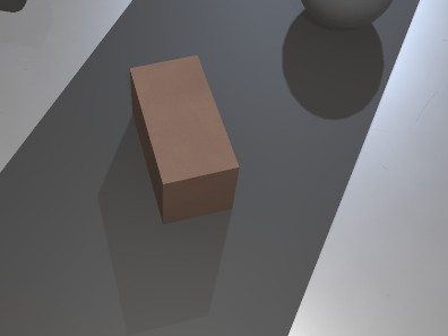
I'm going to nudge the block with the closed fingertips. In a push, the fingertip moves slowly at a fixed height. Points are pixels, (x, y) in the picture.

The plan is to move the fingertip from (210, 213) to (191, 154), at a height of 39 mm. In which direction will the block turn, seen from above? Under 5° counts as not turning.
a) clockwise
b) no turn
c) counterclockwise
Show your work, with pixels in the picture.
In the picture, it goes mostly up.
The center of mass is at (180, 137). Projected to the push's height, it's at (181, 125).
The push's line passes through the center of mass.
Pushing up, through the center of mass, slides it with almost no turn.
Answer: b
